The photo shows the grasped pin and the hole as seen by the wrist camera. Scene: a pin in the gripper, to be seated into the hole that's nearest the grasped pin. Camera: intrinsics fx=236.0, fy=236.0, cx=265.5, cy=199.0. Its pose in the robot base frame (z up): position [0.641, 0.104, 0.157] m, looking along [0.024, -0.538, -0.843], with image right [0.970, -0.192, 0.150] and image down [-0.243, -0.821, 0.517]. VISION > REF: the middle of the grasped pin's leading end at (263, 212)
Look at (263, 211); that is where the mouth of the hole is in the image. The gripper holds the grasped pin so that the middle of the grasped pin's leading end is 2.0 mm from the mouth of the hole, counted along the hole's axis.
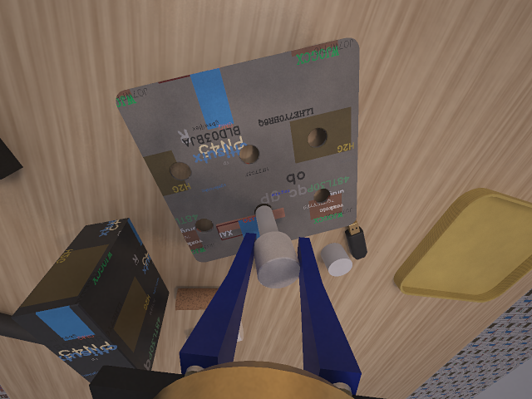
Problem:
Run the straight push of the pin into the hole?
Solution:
Yes. It's lined up and straight, so guide it straight in.
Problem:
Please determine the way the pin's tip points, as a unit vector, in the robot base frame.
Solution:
[0.00, 0.00, -1.00]
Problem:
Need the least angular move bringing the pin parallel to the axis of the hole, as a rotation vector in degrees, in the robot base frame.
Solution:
[0, 0, 0]
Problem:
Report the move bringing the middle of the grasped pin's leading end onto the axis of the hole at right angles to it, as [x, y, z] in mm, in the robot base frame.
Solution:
[0.0, 0.0, 0.0]
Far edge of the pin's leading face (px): (265, 219)
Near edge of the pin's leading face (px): (262, 205)
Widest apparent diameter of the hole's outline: 17 px
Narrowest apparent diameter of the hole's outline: 14 px
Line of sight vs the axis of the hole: 35.1°
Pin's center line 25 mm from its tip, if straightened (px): (269, 234)
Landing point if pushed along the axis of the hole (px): (263, 211)
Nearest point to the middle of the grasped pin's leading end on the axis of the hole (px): (263, 212)
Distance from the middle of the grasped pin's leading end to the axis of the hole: 0.1 mm
